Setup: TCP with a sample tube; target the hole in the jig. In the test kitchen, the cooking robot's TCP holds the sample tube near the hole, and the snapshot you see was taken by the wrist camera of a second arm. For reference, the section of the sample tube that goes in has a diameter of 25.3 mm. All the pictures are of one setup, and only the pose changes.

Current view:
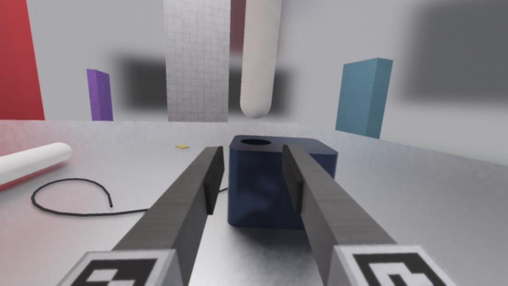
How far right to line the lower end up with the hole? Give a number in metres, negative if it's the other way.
0.0023
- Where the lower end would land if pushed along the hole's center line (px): (253, 142)
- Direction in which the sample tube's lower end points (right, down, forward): [-0.08, 0.95, 0.29]

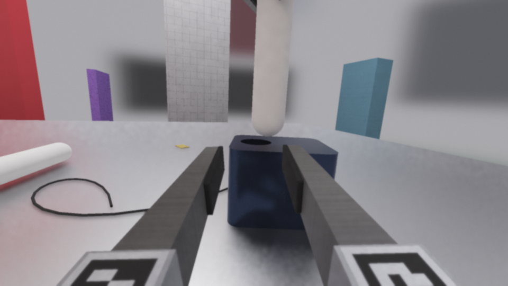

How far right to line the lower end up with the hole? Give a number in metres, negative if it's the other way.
-0.0088
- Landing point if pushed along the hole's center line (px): (266, 145)
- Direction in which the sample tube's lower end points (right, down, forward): [-0.05, 0.98, 0.20]
